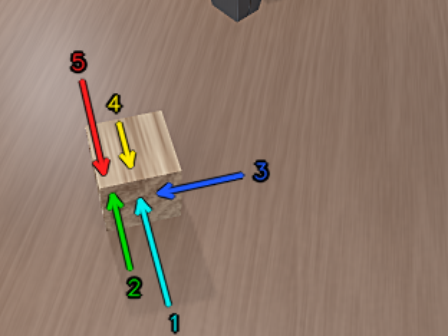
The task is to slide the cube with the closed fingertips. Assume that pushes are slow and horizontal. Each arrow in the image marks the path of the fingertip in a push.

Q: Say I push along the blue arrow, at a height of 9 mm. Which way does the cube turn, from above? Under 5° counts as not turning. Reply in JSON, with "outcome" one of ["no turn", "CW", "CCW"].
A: {"outcome": "CW"}
